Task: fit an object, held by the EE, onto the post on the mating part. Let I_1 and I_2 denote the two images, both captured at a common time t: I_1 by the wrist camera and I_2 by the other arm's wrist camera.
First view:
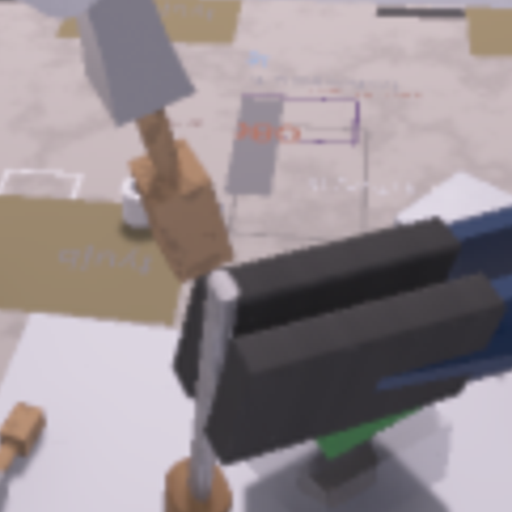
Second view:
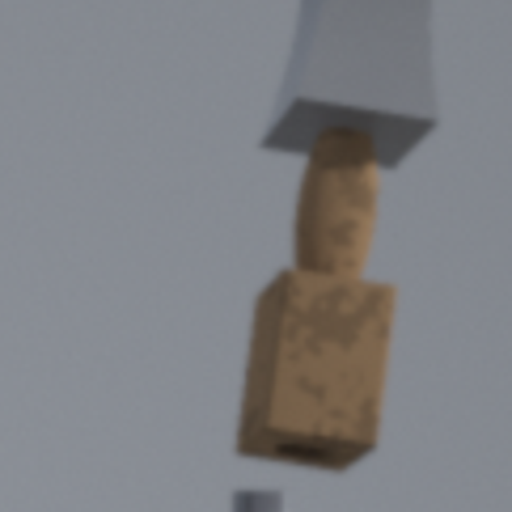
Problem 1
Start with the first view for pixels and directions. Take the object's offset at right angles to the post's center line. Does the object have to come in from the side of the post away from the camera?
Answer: Yes
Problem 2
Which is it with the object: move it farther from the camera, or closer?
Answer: Move it closer to the camera, 3 mm.
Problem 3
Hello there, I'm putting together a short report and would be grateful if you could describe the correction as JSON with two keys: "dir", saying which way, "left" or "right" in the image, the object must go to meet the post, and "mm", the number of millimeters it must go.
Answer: {"dir": "right", "mm": 4}
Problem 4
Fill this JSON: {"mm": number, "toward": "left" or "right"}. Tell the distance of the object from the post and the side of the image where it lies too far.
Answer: {"mm": 4, "toward": "left"}
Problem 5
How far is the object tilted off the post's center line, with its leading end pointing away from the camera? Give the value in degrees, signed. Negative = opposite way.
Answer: -4
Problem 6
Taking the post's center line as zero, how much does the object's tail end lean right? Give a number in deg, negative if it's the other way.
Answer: -17
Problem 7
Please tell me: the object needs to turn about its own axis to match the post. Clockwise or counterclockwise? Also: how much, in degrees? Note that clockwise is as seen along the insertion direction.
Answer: counterclockwise, 1°
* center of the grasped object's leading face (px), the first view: (194, 249)
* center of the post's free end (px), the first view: (223, 284)
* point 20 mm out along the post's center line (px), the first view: (234, 191)
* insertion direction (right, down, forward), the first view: [0.00, 0.71, 0.70]
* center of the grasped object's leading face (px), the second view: (304, 452)
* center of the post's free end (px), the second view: (261, 490)
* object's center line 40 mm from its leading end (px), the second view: (358, 40)
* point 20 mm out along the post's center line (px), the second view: (261, 264)
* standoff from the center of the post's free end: 3 mm
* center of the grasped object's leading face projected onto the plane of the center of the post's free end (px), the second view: (304, 489)
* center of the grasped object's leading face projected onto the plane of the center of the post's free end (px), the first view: (193, 264)
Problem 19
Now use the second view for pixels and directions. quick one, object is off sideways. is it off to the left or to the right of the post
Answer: to the right
